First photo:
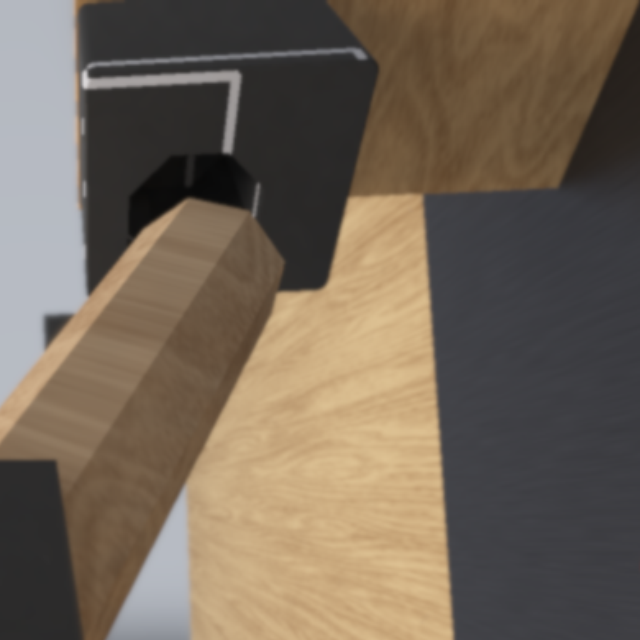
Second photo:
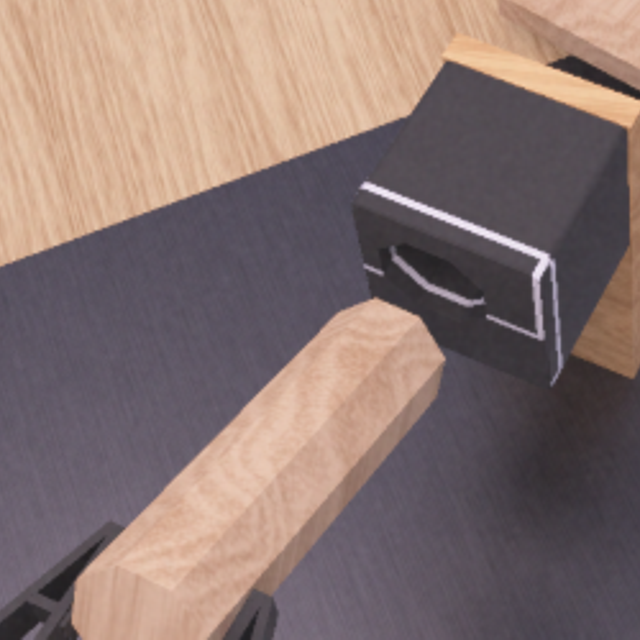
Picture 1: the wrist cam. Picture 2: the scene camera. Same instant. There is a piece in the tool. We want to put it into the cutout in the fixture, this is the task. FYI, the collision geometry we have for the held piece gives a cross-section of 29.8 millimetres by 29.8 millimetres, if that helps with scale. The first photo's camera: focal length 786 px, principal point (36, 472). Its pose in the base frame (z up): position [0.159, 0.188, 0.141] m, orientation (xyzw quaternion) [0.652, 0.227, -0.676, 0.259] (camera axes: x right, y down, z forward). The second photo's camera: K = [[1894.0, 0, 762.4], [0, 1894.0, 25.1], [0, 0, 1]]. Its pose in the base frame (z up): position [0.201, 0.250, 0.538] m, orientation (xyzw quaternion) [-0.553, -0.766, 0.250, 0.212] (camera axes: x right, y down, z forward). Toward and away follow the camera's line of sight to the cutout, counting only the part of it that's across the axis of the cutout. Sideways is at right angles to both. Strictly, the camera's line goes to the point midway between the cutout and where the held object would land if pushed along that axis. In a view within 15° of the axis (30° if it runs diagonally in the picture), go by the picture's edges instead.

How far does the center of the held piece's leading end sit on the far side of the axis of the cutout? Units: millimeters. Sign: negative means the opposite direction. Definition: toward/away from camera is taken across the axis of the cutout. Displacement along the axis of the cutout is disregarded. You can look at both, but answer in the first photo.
0
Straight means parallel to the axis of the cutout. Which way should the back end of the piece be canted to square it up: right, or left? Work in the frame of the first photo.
It should be canted right.
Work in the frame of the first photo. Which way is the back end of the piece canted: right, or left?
It's canted left.
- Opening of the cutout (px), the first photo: (193, 218)
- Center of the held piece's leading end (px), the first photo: (207, 271)
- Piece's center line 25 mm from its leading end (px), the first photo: (166, 334)
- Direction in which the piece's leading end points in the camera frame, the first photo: [0.45, -0.64, 0.62]
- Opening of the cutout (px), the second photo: (432, 283)
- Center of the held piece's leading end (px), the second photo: (387, 354)
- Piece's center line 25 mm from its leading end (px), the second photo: (337, 410)
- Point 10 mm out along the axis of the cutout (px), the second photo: (413, 314)
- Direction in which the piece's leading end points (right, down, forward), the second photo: [0.31, -0.38, 0.87]
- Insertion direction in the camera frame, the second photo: [0.39, -0.71, 0.59]
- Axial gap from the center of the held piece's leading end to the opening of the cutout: 23 mm
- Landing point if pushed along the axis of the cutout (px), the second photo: (431, 283)
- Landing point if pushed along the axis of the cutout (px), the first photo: (194, 219)
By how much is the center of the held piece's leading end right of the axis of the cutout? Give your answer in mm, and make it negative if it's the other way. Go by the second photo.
0
